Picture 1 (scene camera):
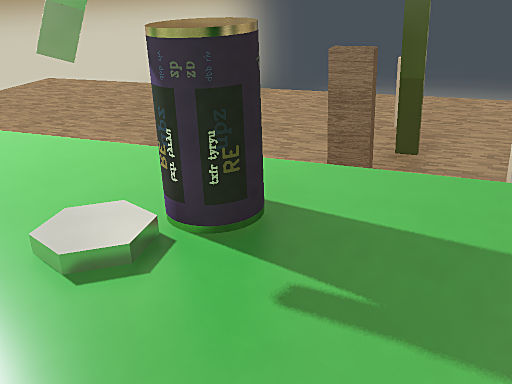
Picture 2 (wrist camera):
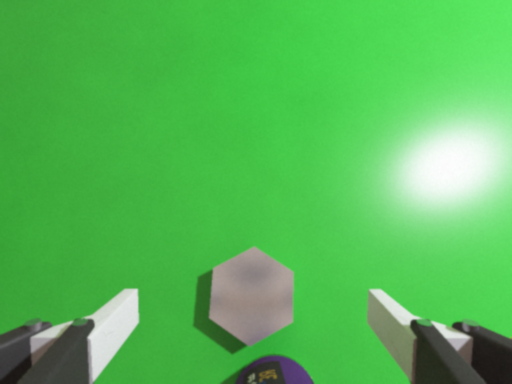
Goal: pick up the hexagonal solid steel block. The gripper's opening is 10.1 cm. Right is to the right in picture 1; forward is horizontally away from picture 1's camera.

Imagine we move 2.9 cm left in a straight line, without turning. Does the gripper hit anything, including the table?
No
